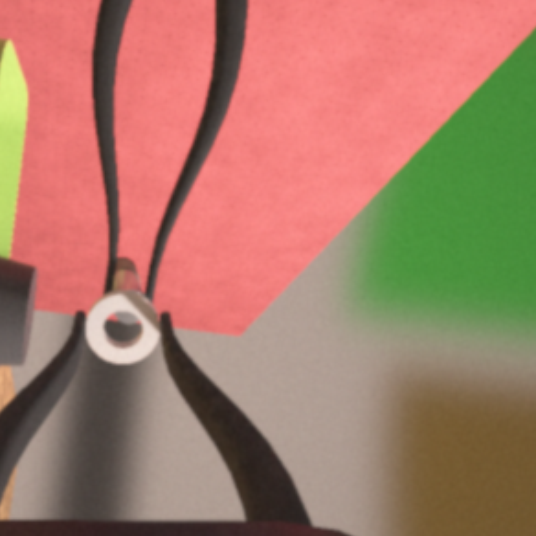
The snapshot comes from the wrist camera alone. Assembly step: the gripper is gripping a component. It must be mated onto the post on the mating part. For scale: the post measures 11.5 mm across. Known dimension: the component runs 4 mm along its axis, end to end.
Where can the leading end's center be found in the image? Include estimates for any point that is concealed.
(122, 324)

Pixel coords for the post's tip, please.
(129, 306)

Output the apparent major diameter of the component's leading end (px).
72

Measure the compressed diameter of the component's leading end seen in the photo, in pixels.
67

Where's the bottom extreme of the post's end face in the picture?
(129, 323)

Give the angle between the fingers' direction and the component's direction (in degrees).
0

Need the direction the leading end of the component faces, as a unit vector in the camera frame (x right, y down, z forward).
[-0.01, -0.32, 0.95]

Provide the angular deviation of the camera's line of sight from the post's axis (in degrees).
14

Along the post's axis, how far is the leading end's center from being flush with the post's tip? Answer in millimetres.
Can't tell exactly from nearly end-on: roughly 8 to 29 mm. A side view would help.

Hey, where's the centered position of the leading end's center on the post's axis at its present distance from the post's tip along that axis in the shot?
(132, 320)

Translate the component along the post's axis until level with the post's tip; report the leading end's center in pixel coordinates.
(120, 310)

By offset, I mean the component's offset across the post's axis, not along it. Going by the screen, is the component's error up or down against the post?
The error is down on the screen.

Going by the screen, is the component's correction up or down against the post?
The correction is up on the screen.

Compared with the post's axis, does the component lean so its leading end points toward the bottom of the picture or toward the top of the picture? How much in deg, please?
Unclear from this view: somewhere between 25° up and 3° down. I'd look again from closer, or from another side.

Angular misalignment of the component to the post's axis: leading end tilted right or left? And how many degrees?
Hard to tell from this view: somewhere between 4° left and 24° right. I'd look again from closer, or from another side.

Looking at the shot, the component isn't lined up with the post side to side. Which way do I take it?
Right

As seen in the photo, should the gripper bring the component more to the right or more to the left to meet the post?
It should bring it more to the right.
